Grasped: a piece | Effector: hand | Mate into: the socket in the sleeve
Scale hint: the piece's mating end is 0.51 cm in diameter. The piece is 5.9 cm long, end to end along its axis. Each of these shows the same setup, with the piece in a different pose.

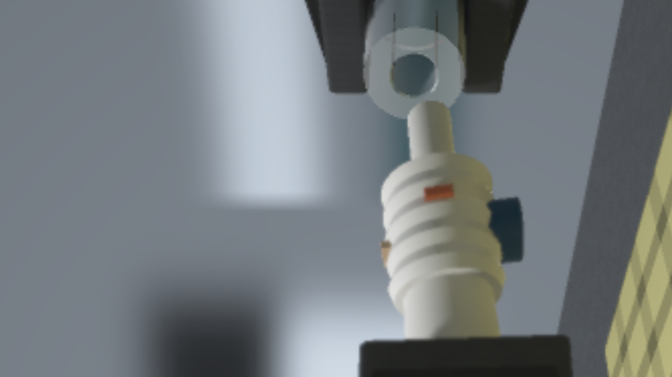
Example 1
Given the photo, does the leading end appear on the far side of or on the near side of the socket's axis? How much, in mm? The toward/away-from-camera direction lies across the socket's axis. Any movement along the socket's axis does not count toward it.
1 mm to the near side
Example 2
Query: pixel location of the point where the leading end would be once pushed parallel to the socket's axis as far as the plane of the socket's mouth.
[429, 66]

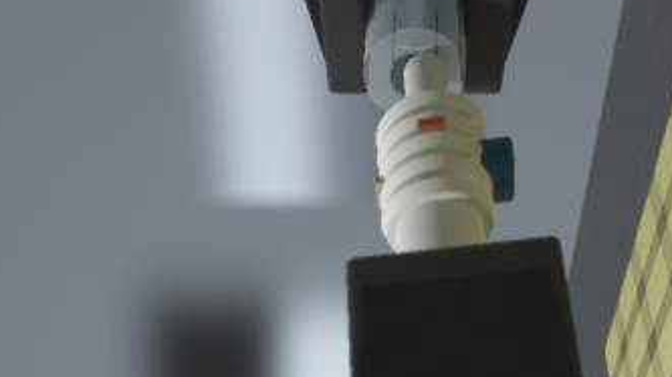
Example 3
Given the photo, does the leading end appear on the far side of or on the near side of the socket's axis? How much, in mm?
2 mm to the near side
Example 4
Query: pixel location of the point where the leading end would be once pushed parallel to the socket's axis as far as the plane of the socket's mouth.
[424, 65]

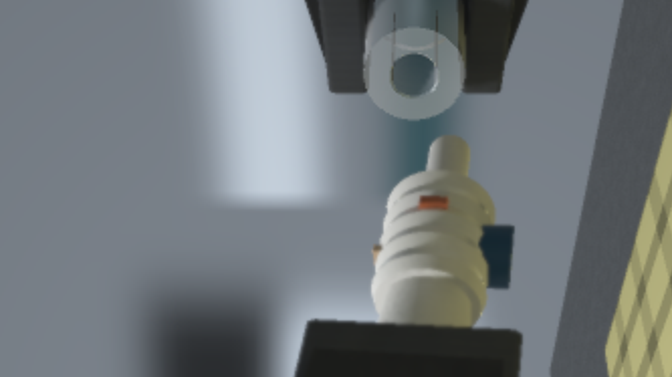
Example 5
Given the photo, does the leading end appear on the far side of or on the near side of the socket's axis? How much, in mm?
3 mm to the far side
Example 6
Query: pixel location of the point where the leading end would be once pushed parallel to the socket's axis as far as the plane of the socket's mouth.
[450, 98]

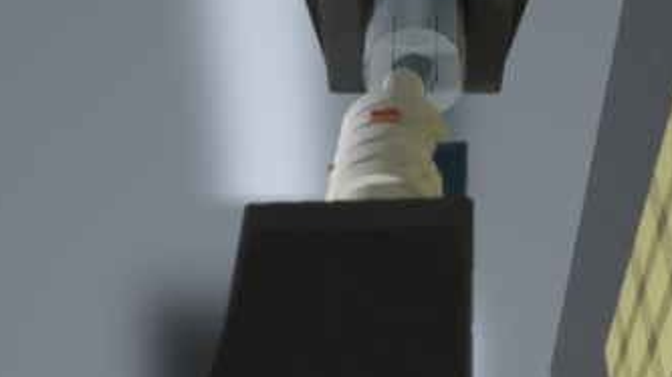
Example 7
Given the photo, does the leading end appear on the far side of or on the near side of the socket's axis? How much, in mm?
0 mm
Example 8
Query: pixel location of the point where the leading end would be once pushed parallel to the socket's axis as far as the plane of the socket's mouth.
[404, 77]

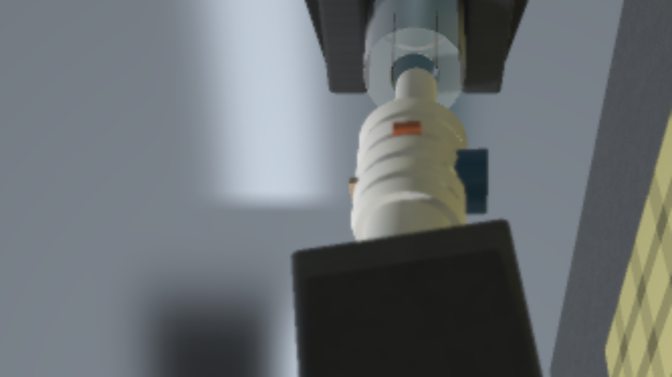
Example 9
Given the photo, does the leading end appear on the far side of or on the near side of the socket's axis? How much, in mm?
0 mm
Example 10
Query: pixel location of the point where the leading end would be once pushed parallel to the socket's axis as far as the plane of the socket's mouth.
[416, 76]

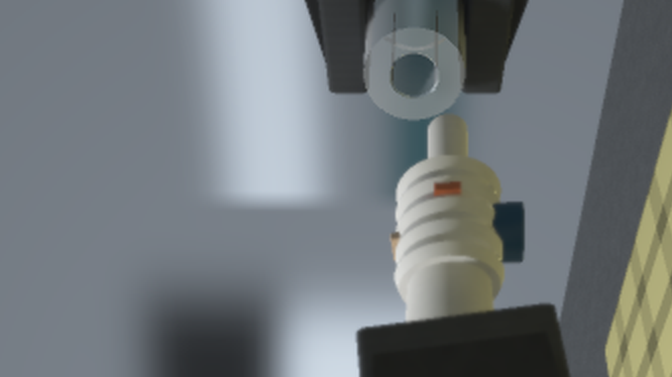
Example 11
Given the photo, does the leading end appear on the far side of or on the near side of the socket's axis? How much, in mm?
4 mm to the far side
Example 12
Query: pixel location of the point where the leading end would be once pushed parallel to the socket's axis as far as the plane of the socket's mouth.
[447, 105]

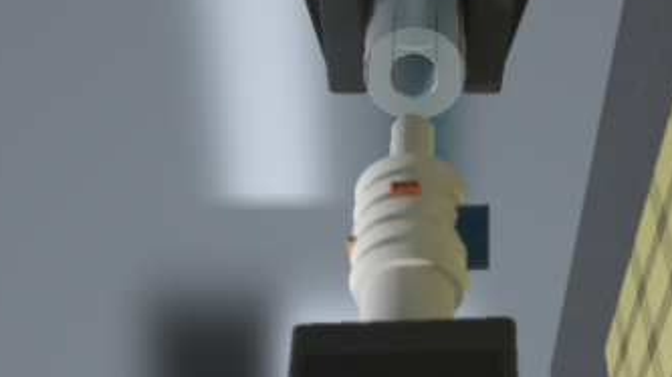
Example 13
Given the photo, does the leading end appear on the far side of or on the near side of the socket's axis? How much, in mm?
0 mm
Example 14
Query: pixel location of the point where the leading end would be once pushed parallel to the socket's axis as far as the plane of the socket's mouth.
[414, 76]

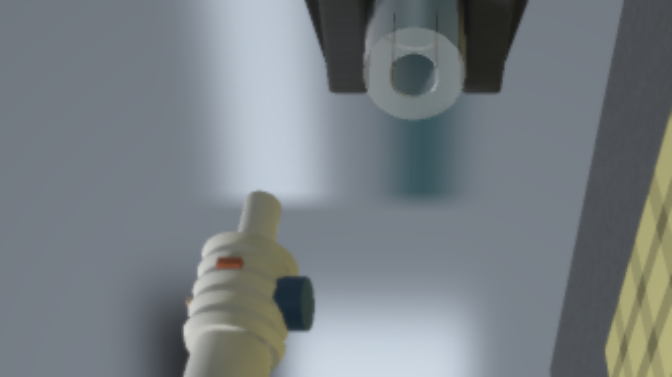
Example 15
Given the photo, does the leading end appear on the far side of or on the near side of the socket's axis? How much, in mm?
17 mm to the far side
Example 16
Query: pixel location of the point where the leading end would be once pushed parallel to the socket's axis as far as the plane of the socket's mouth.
[269, 160]
